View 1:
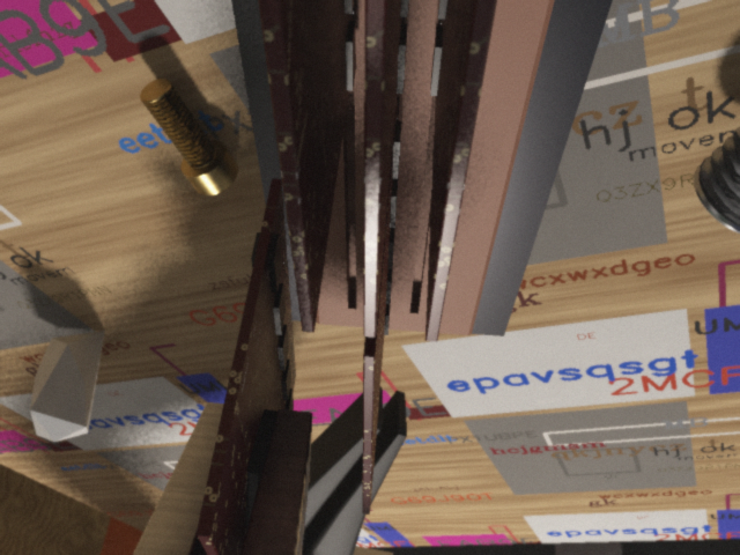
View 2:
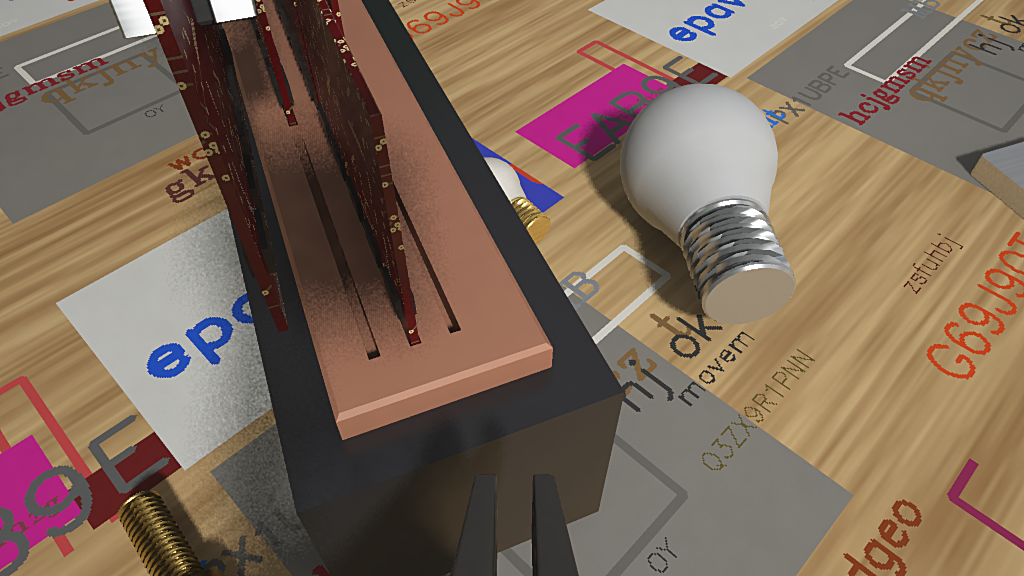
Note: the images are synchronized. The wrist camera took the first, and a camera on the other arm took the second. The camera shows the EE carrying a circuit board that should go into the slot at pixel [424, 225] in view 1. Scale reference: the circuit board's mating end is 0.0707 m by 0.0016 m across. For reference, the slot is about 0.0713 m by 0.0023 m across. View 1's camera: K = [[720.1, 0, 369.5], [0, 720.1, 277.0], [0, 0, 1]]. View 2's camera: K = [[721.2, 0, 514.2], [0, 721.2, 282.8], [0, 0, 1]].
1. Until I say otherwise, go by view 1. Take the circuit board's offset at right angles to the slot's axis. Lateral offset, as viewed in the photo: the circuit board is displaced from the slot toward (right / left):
Left
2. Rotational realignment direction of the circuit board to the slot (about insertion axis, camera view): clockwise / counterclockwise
counterclockwise
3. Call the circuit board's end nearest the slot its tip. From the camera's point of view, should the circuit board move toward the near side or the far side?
Toward the near side.
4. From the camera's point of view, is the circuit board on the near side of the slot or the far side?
The far side.
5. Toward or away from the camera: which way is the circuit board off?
Away from the camera
